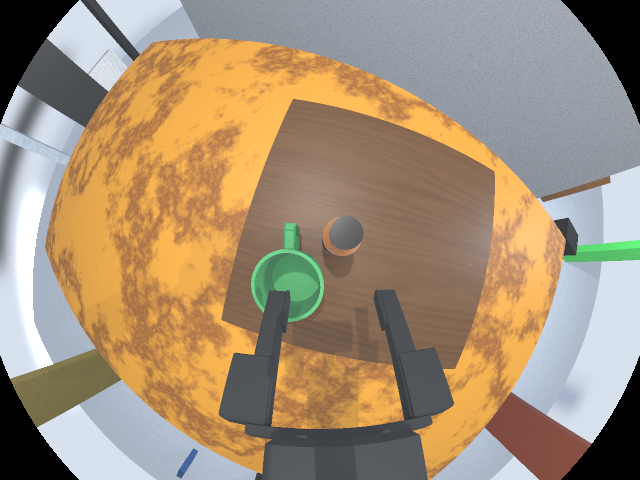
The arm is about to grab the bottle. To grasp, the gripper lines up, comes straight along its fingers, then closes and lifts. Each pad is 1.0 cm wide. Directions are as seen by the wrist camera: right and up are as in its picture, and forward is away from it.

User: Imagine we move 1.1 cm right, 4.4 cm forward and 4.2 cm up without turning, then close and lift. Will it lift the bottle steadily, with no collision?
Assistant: Yes

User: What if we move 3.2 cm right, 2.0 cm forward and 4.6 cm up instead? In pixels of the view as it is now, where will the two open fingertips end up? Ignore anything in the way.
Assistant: (332, 232) and (404, 233)

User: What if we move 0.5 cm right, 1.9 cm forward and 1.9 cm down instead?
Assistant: (299, 310) and (373, 308)

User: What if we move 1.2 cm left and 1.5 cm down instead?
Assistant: (275, 312) and (358, 312)

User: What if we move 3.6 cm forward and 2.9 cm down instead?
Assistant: (296, 314) and (363, 313)
